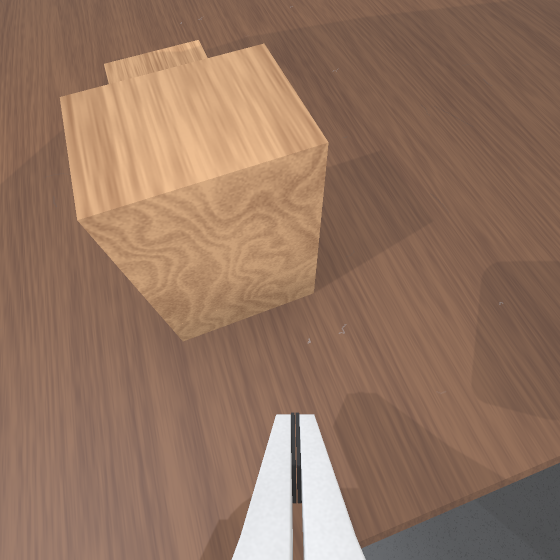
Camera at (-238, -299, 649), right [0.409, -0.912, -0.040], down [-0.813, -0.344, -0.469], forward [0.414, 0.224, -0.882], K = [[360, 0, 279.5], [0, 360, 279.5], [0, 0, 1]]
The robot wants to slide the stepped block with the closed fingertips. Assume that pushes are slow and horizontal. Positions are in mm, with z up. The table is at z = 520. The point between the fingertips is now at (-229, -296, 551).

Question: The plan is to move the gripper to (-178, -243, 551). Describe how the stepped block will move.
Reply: It slides along with almost no turn.

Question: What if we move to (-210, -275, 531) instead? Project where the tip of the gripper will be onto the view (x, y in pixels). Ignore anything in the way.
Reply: (261, 352)

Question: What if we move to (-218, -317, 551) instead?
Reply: (391, 421)

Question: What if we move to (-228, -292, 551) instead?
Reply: (285, 418)
